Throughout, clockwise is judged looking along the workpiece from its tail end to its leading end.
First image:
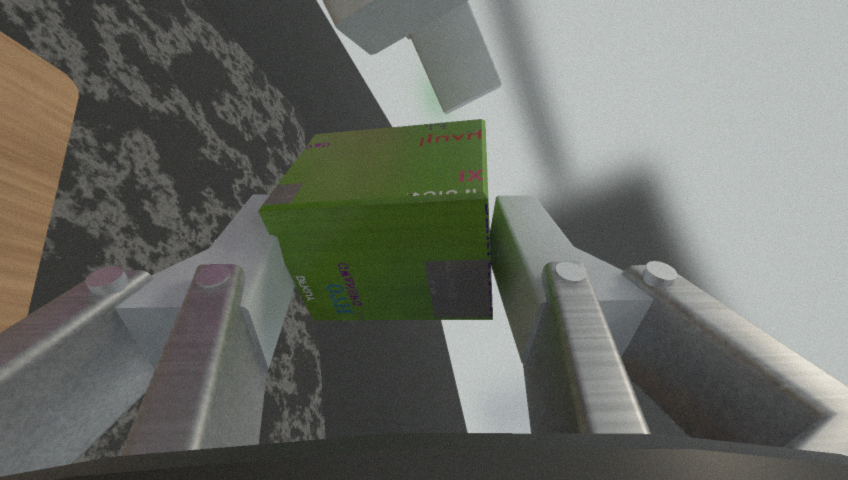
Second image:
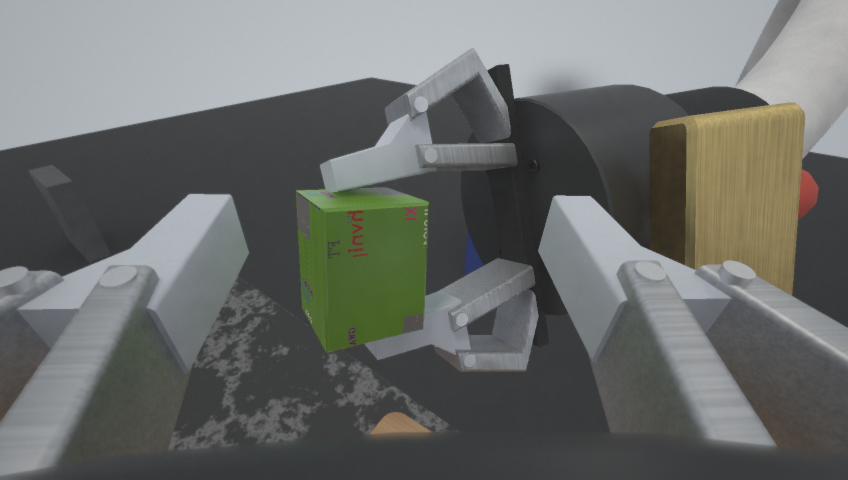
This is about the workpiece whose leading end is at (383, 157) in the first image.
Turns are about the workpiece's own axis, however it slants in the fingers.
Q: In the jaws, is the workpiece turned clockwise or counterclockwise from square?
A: counterclockwise
